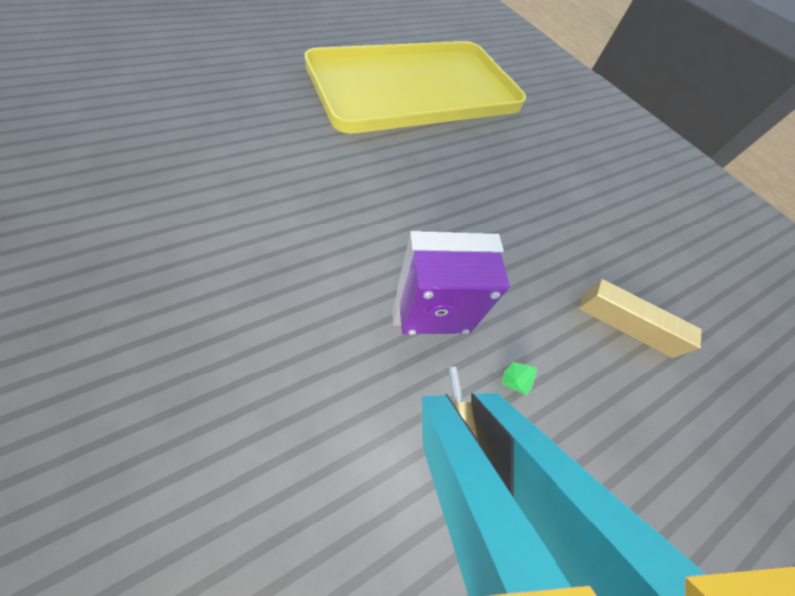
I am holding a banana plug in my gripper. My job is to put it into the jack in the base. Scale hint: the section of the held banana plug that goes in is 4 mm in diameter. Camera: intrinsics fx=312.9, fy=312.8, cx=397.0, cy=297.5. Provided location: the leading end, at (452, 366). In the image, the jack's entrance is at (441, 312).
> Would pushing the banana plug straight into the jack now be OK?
Not yet. Tilt the banana plug's back end 2° away from the viewer, pivoting on its leading end. Shift the banana plug 1.4 mm to the left and 2.5 mm toward the viewer. Then slide it straight in.

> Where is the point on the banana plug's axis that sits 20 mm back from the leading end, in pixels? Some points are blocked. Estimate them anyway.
(459, 409)

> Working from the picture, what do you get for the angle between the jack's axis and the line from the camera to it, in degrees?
65°

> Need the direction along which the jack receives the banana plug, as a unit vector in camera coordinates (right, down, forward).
[-0.06, -0.88, 0.47]

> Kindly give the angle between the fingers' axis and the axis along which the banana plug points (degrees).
57°

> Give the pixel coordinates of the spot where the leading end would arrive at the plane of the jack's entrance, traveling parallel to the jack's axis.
(444, 314)

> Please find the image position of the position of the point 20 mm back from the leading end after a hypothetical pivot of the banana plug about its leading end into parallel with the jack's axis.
(458, 409)
